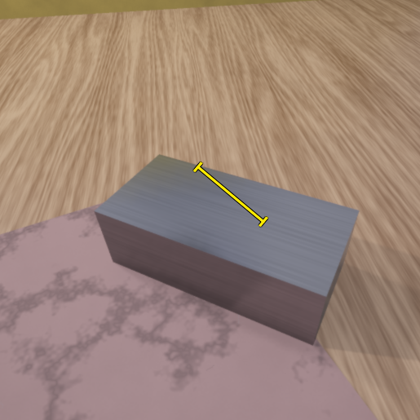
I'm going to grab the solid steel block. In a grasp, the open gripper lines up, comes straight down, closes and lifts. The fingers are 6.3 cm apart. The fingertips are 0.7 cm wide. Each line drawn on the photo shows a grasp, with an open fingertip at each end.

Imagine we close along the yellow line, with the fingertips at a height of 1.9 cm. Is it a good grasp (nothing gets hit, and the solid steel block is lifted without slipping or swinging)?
No.
